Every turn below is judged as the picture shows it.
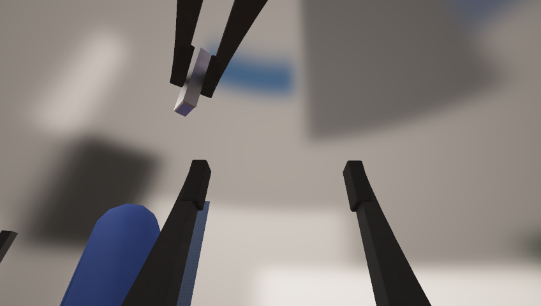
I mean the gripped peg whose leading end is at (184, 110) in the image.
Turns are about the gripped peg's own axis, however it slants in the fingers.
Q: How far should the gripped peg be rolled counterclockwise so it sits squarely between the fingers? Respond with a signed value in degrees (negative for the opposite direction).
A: 15
